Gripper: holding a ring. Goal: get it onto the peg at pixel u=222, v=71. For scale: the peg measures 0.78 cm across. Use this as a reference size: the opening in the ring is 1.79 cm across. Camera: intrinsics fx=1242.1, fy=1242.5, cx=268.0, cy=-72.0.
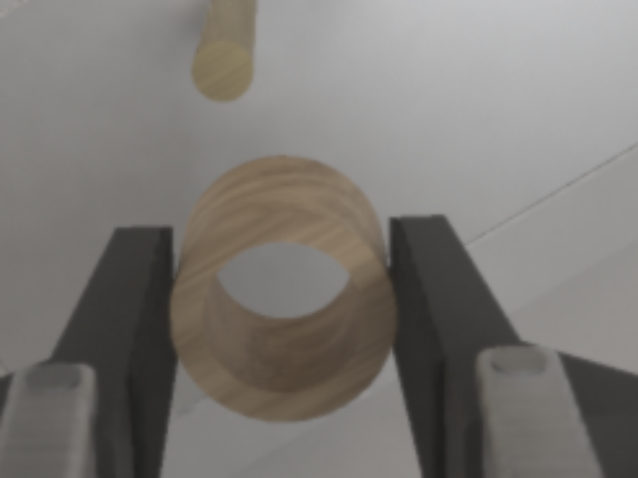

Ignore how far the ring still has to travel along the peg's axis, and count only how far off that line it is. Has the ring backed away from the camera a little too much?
Yes
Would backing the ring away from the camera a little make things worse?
Yes
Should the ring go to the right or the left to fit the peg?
It should go to the left.
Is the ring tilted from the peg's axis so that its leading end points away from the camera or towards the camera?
towards
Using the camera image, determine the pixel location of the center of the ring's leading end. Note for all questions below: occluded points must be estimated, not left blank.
(283, 251)
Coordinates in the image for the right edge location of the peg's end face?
(253, 72)
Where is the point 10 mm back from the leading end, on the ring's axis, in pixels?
(283, 287)
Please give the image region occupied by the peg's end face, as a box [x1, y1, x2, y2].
[191, 40, 253, 102]
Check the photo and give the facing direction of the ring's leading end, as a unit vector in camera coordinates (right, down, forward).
[0.02, -0.17, 0.99]
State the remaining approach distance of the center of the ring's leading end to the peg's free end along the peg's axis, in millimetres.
Hard to tell when looking along the axis: probably 0 to 6 mm. A side view would settle it.
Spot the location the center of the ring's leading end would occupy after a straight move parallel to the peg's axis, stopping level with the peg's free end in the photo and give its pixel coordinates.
(283, 244)
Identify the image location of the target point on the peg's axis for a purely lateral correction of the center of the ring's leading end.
(221, 75)
